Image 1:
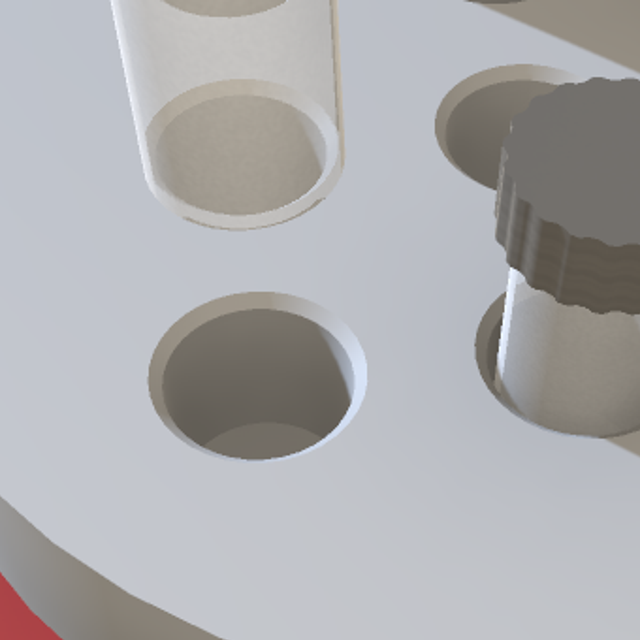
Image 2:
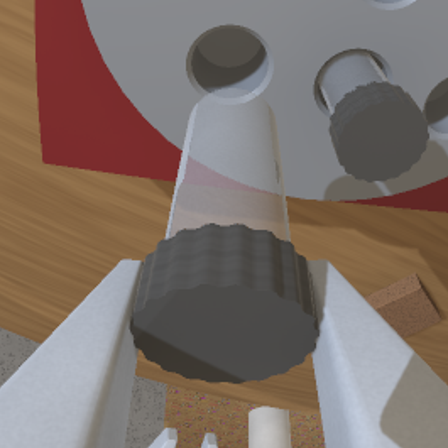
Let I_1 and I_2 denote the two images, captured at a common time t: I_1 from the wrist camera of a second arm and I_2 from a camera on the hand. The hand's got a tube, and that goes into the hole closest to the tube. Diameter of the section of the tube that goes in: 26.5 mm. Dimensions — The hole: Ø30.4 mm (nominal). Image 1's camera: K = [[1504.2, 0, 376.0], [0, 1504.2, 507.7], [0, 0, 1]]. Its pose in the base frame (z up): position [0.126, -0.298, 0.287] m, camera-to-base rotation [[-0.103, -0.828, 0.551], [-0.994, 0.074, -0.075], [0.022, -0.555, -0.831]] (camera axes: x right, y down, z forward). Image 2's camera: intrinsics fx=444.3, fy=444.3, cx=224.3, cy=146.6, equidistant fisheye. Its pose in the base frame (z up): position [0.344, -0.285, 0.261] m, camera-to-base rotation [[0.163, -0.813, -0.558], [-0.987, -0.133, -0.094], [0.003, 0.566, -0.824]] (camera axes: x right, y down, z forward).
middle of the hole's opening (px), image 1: (258, 373)
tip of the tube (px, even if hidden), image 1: (245, 163)
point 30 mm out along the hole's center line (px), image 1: (248, 238)
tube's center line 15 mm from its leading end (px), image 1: (234, 72)
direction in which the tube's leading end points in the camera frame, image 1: [0.02, 0.57, 0.82]
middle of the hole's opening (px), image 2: (229, 66)
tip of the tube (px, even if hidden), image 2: (232, 126)
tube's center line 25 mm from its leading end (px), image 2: (230, 175)
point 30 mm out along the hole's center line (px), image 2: (231, 103)
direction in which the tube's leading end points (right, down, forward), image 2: [0.03, -0.54, 0.84]
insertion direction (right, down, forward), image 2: [0.00, -0.57, 0.82]
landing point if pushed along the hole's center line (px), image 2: (230, 66)
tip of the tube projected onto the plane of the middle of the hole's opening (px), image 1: (259, 373)
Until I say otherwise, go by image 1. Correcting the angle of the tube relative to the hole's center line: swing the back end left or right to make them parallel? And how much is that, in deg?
2° right
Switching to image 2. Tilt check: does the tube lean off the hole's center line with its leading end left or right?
right
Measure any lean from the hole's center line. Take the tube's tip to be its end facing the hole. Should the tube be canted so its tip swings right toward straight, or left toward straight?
Left
